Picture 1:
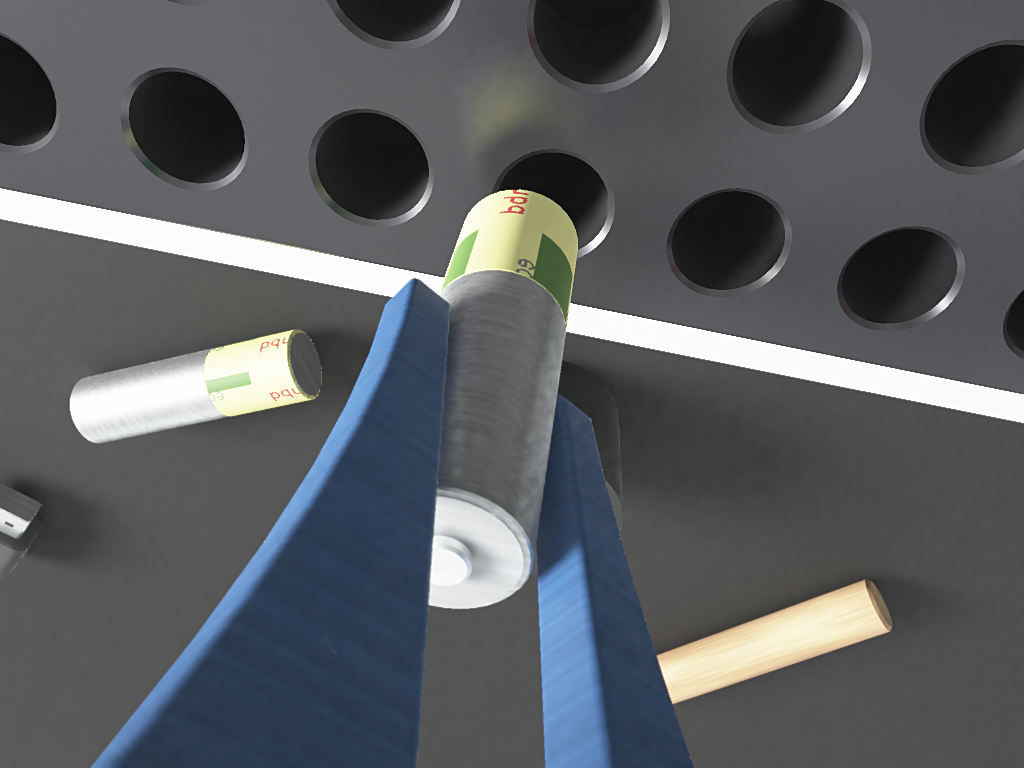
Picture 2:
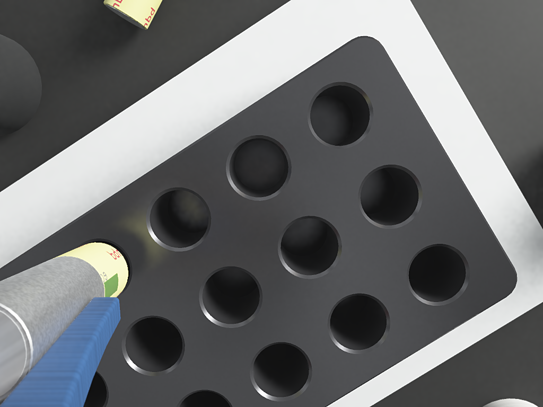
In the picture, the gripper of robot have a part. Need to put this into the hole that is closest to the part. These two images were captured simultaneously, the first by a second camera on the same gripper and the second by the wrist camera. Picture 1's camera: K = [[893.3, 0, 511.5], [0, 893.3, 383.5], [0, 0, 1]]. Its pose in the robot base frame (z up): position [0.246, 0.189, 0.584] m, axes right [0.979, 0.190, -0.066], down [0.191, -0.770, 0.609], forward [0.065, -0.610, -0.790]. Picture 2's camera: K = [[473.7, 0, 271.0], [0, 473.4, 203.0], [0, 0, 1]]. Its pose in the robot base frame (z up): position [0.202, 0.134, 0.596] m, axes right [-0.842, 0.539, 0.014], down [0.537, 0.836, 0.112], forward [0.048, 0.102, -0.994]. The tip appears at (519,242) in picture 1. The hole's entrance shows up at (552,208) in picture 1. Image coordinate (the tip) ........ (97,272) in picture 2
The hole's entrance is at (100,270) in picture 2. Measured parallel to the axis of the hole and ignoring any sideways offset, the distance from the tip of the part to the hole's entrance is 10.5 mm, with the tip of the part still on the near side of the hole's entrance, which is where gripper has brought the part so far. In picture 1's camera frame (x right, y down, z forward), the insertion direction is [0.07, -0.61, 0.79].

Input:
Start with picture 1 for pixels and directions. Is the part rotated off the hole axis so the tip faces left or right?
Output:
Right
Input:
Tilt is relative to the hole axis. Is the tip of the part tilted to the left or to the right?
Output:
The tip is tilted to the right.
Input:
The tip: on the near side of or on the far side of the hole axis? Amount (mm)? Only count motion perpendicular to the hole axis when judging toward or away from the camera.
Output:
0.4 mm to the near side
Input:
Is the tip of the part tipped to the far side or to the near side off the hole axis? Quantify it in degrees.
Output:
1 degree to the near side
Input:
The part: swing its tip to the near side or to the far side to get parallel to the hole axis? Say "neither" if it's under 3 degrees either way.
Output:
neither
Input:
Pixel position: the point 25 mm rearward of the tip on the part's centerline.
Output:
(489,364)
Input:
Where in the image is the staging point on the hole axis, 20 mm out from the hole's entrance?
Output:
(546,288)
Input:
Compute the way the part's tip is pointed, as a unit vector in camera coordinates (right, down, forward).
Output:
[0.13, -0.61, 0.78]
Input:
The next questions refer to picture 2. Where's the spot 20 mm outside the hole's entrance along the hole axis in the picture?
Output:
(67,293)
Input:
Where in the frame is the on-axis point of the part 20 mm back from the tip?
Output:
(64,294)
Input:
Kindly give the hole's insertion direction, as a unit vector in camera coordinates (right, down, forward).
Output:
[-0.01, -0.11, 0.99]
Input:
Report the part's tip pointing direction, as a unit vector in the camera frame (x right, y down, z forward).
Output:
[-0.05, -0.06, 1.00]
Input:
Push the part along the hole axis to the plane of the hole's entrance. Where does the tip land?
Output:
(111,262)
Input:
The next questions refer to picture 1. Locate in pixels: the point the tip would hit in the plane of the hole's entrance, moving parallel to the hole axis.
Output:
(524,203)
